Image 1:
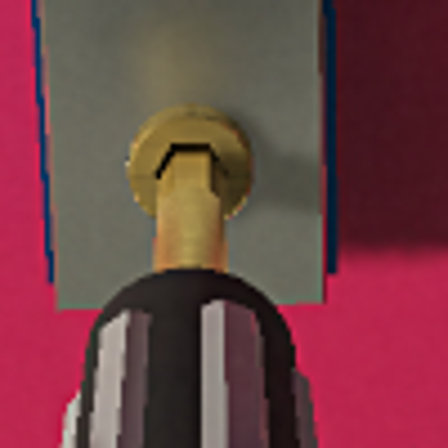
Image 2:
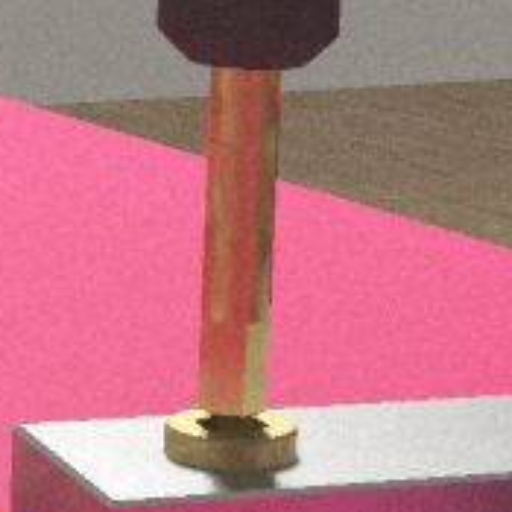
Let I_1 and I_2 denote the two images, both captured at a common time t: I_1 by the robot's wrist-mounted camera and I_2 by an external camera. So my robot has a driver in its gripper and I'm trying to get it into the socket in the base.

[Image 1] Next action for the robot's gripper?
It's lined up and straight, so slide it straight in.
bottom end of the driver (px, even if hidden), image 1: (191,179)
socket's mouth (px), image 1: (191,173)
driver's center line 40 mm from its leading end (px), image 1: (190,370)
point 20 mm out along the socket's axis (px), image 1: (190,256)
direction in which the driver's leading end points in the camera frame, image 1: [0.01, -0.25, 0.97]
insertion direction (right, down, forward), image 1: [0.01, -0.25, 0.97]
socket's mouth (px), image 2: (231,423)
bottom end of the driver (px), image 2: (231,411)
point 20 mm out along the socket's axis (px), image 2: (240,230)
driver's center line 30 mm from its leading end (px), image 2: (244,119)
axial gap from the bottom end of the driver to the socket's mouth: 1 mm
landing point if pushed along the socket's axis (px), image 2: (230,423)
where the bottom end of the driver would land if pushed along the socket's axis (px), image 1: (191,174)
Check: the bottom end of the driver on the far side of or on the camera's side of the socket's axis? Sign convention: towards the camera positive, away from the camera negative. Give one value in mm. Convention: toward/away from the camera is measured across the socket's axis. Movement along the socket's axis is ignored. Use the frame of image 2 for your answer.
0
